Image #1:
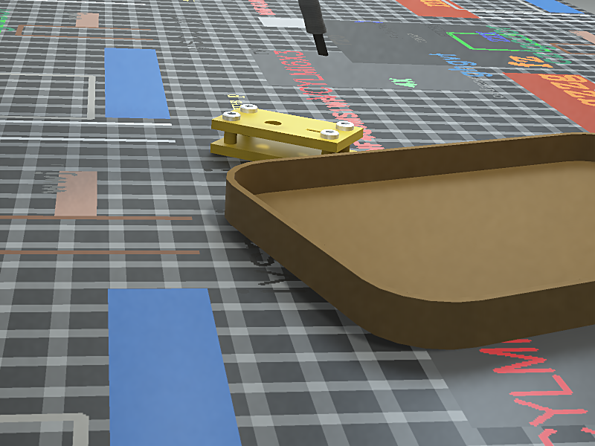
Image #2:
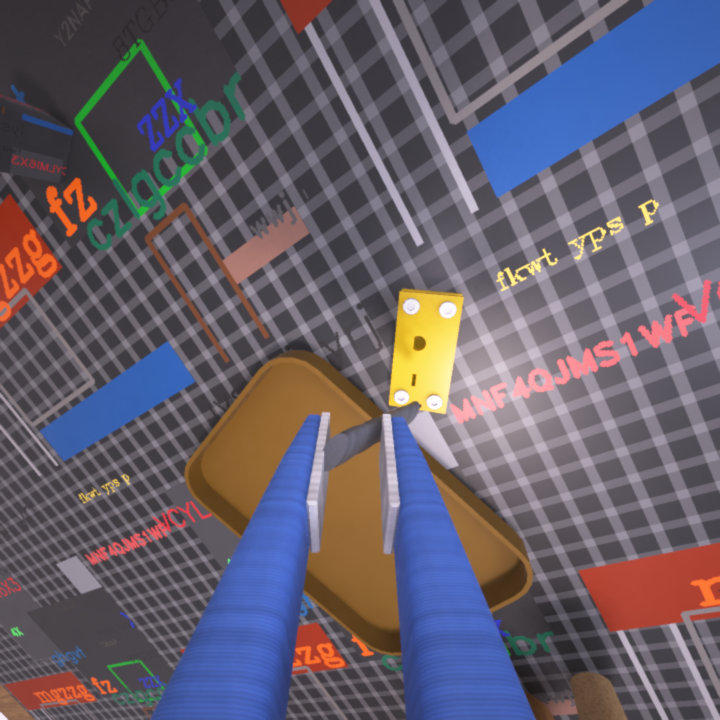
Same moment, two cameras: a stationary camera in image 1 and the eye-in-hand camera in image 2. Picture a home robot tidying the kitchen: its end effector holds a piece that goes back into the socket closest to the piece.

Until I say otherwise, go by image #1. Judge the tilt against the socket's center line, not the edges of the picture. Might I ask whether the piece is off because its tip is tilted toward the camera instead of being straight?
No
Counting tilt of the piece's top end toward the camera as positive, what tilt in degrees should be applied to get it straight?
-9°
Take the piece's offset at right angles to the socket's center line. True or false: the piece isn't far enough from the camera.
False
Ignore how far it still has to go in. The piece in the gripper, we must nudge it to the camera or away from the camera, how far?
To the camera, 3.2 mm.
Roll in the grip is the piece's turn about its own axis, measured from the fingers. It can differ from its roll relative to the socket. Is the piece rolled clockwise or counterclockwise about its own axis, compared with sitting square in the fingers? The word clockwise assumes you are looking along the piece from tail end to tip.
Clockwise
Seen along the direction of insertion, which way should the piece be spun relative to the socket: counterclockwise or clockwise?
It should be spun counterclockwise.
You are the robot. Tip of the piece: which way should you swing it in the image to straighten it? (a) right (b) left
b
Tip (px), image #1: (323, 55)
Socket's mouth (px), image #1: (313, 130)
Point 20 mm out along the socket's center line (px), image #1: (317, 78)
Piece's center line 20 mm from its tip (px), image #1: (309, 4)
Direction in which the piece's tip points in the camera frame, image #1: [0.27, 0.85, 0.46]
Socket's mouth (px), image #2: (413, 380)
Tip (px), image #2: (417, 409)
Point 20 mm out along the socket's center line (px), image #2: (409, 398)
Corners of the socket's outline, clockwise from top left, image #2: (412, 374), (416, 374), (414, 386), (411, 385)
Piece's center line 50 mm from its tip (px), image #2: (348, 444)
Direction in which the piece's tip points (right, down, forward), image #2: [0.45, -0.02, 0.89]
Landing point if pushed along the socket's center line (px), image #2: (421, 381)
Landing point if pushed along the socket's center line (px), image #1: (318, 128)
